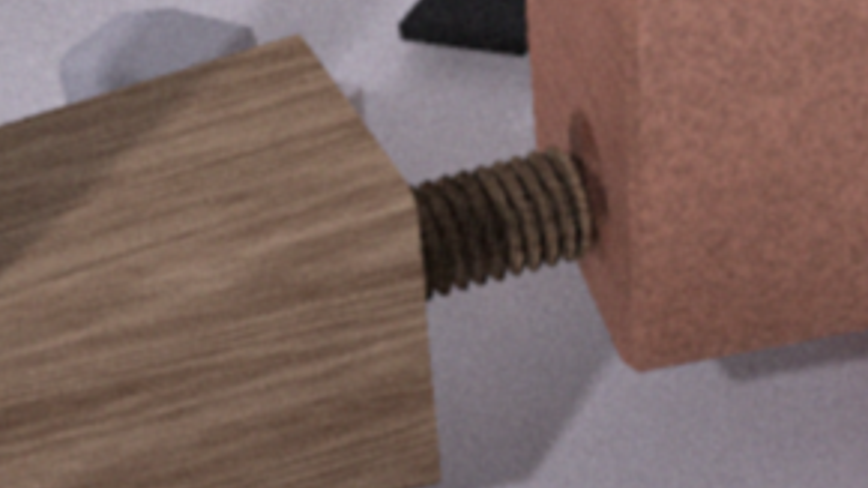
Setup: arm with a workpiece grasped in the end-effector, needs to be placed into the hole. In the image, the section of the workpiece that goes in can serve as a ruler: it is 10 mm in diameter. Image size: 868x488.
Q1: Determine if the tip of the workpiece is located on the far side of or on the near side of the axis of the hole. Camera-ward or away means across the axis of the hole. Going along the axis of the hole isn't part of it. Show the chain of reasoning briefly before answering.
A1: Tip at [569, 201], hole at [589, 184]
Gap along the axis ≈ 0.9 mm
Pushed straight in, it lands at [580, 199]
Its miss has a component of 11.2 px to the far side
Scale that way ≈ 2.29 px/mm
Offset = 11.2 / 2.29 = 4.9 mm
=> far side
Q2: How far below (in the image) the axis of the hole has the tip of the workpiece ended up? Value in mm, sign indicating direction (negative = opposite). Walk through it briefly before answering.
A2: Tip at [569, 201], hole at [589, 184]
Gap along the axis ≈ 0.9 mm
Pushed straight in, it lands at [580, 199]
Its miss has a component of 13.4 px toward the bottom of the picture
Scale that way ≈ 12.11 px/mm
Offset = 13.4 / 12.11 = 1.1 mm
=> 1.1
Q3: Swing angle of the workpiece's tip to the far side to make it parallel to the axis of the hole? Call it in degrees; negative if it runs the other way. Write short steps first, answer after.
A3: If it were straight, the workpiece would be seen about 79° from end-on
It's seen about 71° from end-on
Its rear end leans 79 - 71 = 8° to the near side, so its tip points to the far side
=> -8
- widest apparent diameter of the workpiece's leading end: 114 px
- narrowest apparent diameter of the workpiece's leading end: 37 px
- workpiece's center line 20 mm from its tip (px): [345, 263]
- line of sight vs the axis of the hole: 79 deg
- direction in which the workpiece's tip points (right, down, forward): [0.93, -0.27, 0.25]
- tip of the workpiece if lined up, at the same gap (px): [578, 186]
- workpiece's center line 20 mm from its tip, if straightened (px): [335, 243]
